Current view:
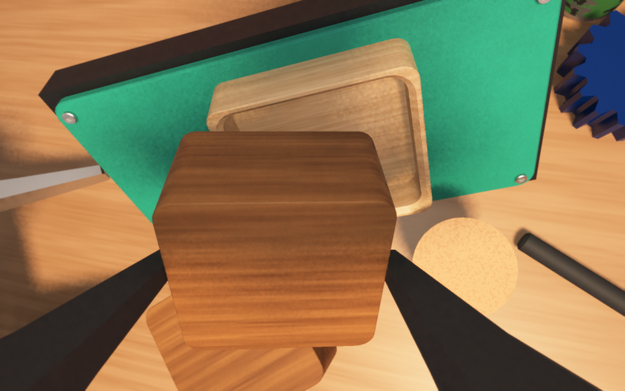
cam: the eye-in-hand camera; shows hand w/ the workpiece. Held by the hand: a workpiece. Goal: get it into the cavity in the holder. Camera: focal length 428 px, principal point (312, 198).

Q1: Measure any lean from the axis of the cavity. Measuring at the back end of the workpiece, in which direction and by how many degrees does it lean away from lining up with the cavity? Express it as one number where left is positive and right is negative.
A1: -2.2°
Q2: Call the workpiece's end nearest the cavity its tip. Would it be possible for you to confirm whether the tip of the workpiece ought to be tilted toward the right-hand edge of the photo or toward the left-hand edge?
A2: It ought to be tilted toward the right-hand edge.
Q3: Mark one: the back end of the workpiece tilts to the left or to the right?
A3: right
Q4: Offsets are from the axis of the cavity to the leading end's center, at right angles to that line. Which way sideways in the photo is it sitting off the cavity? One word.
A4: left
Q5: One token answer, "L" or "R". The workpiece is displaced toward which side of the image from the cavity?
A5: L
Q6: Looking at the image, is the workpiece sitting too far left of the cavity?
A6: Yes
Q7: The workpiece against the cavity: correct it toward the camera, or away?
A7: toward the camera
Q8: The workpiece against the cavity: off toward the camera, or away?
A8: away
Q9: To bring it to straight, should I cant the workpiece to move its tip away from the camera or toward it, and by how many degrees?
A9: Tip toward the camera, 10.5°
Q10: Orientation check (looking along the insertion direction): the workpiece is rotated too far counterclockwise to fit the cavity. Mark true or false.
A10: False
